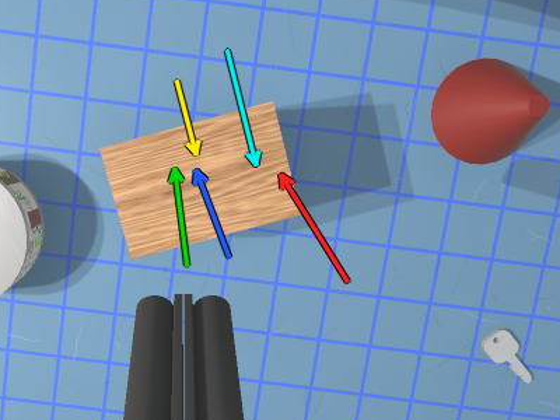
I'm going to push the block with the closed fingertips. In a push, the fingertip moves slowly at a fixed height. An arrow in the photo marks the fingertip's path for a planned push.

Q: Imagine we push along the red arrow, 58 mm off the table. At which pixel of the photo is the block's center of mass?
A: [198, 177]

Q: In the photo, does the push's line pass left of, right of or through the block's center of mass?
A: Right of it

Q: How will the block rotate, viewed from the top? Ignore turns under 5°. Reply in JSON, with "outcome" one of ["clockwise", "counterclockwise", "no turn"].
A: {"outcome": "counterclockwise"}
